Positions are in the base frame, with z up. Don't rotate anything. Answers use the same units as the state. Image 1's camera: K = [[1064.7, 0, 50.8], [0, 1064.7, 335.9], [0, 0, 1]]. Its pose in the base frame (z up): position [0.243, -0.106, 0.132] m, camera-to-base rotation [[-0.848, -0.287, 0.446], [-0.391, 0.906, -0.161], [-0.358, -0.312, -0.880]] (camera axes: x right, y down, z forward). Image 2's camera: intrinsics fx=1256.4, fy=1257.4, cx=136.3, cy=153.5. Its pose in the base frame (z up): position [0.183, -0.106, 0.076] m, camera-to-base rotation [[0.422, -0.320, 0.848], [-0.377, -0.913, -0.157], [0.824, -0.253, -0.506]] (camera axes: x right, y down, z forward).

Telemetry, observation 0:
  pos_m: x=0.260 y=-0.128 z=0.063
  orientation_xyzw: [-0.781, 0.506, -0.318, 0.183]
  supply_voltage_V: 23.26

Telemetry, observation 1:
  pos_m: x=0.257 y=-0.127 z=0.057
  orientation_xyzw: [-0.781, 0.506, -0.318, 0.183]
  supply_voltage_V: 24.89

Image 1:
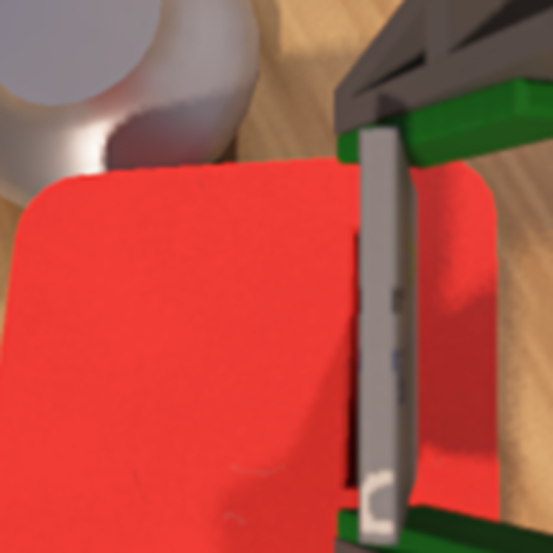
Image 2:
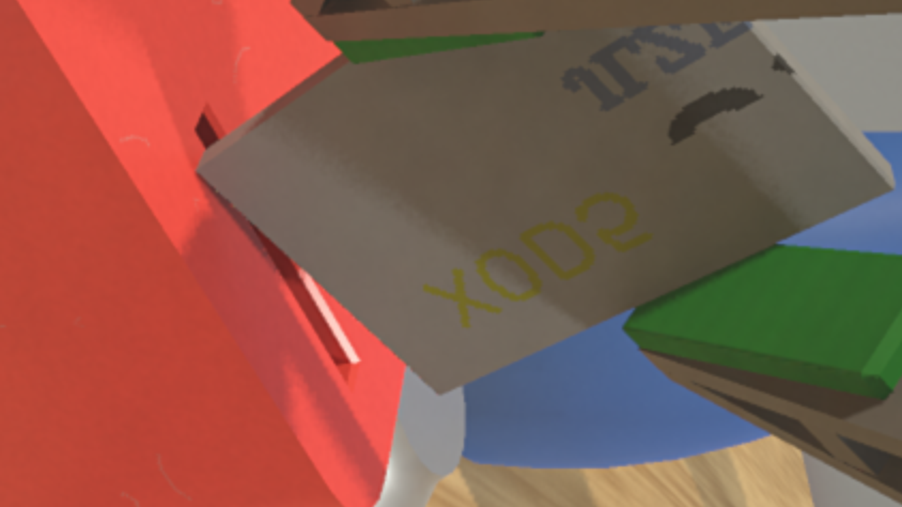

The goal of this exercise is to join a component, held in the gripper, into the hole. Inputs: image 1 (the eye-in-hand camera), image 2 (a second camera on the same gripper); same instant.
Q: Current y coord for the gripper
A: -0.127 m

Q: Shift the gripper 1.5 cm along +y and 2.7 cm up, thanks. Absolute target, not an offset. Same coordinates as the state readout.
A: x=0.257 y=-0.112 z=0.084

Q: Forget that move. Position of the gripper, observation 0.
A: x=0.260 y=-0.128 z=0.063
